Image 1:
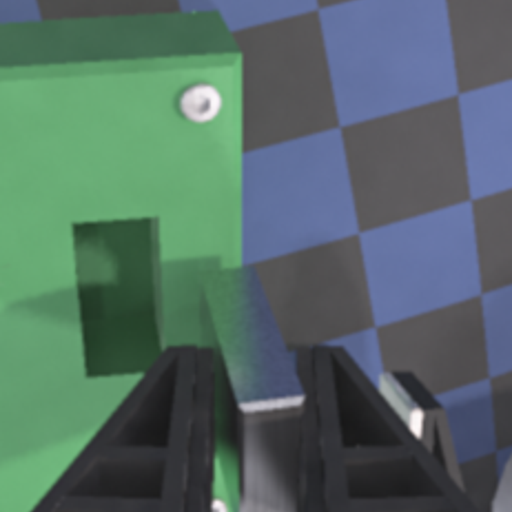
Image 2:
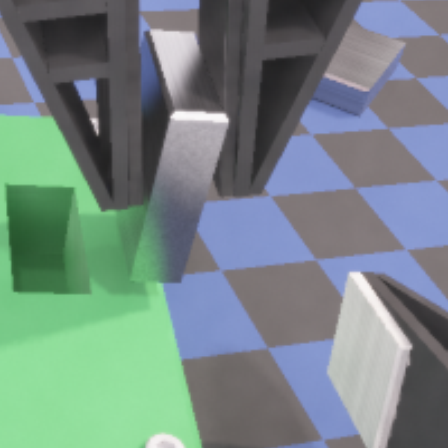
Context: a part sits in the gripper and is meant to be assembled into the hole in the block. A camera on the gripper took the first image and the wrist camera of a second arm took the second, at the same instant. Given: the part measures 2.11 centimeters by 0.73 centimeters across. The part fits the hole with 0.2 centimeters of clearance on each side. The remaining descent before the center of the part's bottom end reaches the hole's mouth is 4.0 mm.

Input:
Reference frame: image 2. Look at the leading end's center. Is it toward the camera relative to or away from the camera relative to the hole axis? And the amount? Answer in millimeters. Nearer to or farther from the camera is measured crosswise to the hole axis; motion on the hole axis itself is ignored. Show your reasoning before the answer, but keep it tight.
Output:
Image 2: leading end at [142, 235], hole at [45, 236]
Image 1: leading end at [226, 331], hole at [120, 301]
Let g be the gap along the axis, d the offset away from image 2's camera, and s the offset to the right in image 2
s ≈ 14.3 mm
In image 2 it looks 2.2 mm out along the axis: 0.76 g + 0.64 d - 0.04 s = 2.2
In image 1 it looks 6.1 mm out along the axis: 0.55 g - 0.8 d + 0.25 s = 6.1
Solving: g = 4.0 mm, d = -0.4 mm
Final answer: toward, 0.4 mm
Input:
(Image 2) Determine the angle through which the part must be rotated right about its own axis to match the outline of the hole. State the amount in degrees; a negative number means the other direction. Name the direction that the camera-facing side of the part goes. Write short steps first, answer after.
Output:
Across its leading end, its midline runs from [122, 235] to [162, 236]
Matched to the hole, that would run from [122, 235] to [162, 236]
So it's rolled about 0°
Final answer: 0
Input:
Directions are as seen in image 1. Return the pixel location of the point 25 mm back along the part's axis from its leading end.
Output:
[264, 452]
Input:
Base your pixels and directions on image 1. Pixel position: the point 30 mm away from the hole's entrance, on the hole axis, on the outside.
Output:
[142, 445]
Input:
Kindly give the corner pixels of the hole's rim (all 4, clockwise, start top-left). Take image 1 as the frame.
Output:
[71, 223], [158, 216], [166, 371], [85, 378]
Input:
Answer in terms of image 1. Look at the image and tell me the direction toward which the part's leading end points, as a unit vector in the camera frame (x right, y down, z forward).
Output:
[-0.20, -0.34, 0.92]
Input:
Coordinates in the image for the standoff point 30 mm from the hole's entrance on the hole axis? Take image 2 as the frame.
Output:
[71, 66]
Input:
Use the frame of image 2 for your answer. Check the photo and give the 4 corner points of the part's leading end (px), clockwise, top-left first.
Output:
[114, 193], [152, 194], [174, 283], [132, 281]
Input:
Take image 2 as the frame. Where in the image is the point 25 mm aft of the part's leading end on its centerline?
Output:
[178, 94]
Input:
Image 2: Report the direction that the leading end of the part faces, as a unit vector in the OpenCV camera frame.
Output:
[-0.10, 0.76, 0.65]
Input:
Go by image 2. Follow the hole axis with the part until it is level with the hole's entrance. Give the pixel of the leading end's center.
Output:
[138, 256]
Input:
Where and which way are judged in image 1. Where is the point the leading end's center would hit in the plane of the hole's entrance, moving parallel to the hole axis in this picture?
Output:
[221, 315]
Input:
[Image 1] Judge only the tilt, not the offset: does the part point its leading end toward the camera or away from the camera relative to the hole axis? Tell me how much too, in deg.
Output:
toward, 1°
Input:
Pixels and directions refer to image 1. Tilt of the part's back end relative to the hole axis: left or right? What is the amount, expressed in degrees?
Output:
right, 1°
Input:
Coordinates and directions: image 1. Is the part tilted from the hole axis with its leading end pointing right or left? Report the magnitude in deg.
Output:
left, 1°
